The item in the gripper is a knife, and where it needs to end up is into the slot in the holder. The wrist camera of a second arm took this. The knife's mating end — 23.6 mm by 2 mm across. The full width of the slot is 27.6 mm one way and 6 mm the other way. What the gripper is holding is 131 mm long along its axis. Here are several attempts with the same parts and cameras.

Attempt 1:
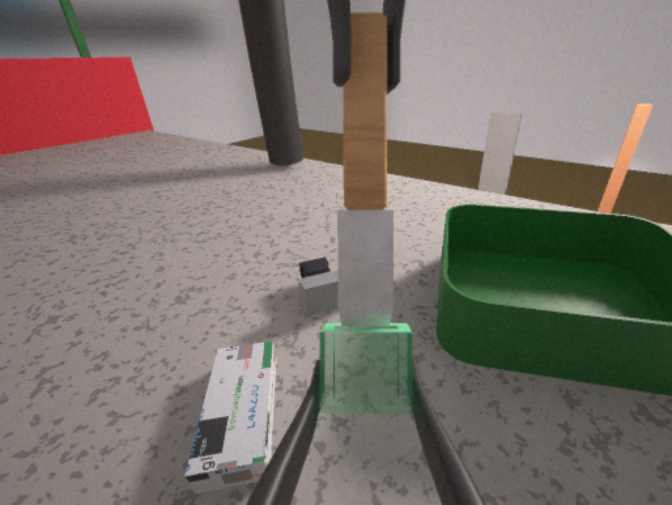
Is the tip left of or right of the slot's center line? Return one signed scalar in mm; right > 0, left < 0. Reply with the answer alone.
-0.2
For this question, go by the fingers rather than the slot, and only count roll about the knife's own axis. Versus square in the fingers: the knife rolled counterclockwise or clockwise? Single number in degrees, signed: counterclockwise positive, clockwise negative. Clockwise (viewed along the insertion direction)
-24
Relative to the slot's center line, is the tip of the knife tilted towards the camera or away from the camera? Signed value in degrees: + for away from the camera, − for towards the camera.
0
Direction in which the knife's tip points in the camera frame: [0.00, 1.00, 0.02]

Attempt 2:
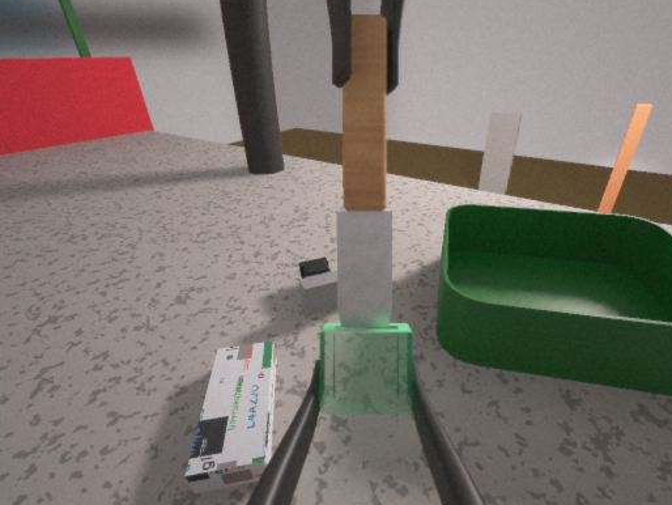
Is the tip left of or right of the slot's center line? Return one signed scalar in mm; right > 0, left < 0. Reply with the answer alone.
-0.6
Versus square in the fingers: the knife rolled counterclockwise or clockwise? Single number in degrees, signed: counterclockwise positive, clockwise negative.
-28
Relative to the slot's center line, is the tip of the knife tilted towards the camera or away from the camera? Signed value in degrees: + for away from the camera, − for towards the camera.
0
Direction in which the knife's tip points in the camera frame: [0.00, 1.00, 0.02]

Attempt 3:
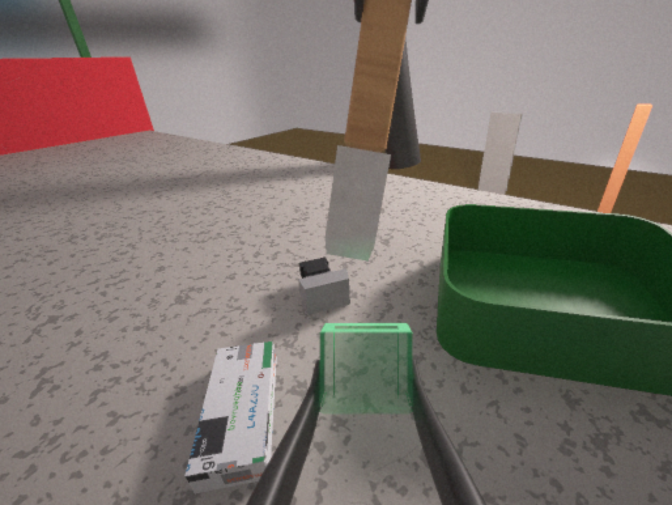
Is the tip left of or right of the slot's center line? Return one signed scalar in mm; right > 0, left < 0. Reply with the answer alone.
-8.5
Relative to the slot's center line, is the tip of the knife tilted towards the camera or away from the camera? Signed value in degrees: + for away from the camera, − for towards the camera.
14
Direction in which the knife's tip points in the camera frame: [-0.17, 0.95, 0.26]
